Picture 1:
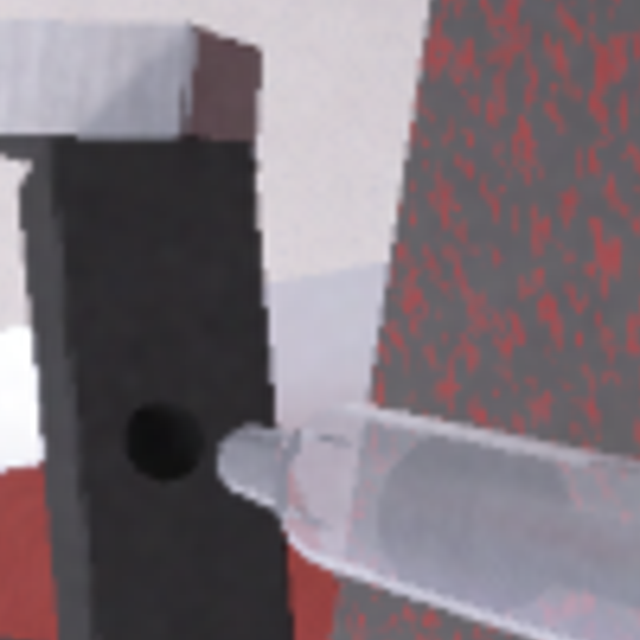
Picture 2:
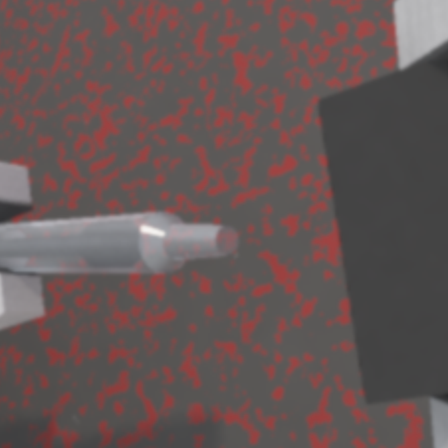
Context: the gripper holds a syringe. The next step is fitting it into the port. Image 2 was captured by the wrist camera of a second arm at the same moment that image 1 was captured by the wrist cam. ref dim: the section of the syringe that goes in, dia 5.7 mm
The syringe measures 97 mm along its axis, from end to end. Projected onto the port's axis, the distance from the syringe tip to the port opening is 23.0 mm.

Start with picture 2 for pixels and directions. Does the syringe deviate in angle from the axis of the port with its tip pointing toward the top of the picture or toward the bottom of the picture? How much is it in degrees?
down, 9°
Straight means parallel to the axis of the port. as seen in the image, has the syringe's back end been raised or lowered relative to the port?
it's been raised.
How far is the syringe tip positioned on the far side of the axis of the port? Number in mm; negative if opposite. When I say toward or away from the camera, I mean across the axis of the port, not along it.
2.1
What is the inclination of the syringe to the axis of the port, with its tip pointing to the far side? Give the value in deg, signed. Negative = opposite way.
-13
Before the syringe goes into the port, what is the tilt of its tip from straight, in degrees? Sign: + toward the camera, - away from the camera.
+13°
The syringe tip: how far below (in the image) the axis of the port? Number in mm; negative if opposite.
-3.4
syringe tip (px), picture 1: [250, 460]
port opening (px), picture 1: [164, 441]
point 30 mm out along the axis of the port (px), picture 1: [249, 390]
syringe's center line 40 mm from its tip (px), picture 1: [565, 546]
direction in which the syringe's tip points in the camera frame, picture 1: [-0.53, -0.23, 0.82]
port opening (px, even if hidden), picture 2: [359, 229]
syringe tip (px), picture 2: [227, 240]
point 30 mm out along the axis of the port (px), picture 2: [189, 273]
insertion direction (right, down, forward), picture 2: [0.89, -0.22, -0.41]
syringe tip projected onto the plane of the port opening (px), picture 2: [359, 203]
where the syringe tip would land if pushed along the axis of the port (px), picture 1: [184, 490]
